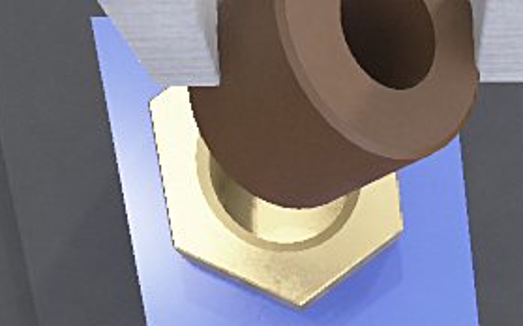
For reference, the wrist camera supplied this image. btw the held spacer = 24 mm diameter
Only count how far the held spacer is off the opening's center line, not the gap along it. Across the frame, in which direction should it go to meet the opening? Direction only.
left
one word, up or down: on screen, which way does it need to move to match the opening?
up
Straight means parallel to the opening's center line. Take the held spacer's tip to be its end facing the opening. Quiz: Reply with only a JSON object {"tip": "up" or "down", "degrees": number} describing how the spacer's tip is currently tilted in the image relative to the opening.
{"tip": "down", "degrees": 2}
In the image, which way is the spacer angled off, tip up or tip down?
Tip down
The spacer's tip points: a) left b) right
a
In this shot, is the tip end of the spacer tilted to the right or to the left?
It's tilted to the left.
